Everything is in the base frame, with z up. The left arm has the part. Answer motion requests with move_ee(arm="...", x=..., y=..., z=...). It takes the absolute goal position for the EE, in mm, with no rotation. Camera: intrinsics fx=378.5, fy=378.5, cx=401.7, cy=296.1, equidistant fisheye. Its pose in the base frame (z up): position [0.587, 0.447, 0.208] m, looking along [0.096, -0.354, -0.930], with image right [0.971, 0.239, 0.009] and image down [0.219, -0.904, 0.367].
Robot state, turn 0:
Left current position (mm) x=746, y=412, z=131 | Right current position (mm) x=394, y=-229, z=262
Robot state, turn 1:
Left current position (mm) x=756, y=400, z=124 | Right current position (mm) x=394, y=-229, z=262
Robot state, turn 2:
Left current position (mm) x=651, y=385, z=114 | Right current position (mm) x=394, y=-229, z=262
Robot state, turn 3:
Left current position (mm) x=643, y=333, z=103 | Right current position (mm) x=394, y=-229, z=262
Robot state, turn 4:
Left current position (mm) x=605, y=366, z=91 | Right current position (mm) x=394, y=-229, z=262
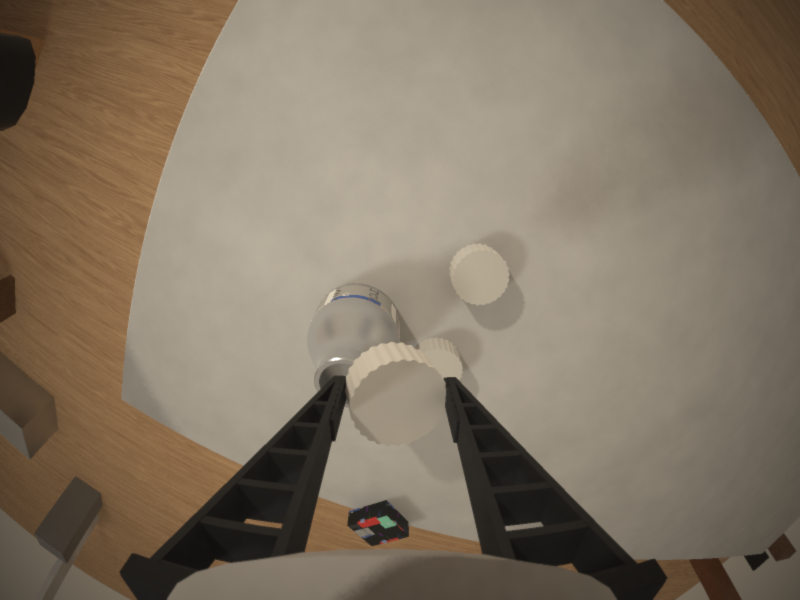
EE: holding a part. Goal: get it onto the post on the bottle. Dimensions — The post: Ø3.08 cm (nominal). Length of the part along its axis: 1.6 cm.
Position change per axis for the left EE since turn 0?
x=-141, y=-46, z=-40

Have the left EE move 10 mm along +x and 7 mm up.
move_ee(arm="left", x=615, y=366, z=98)

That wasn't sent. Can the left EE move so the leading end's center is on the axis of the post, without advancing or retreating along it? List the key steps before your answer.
Now at x=605, y=366, z=91
Move by x=-18, y=-30, z=0
x: 605 - 18 = 587
y: 366 - 30 = 336
z: 91 + 0 = 91
Answer: move_ee(arm="left", x=587, y=336, z=91)
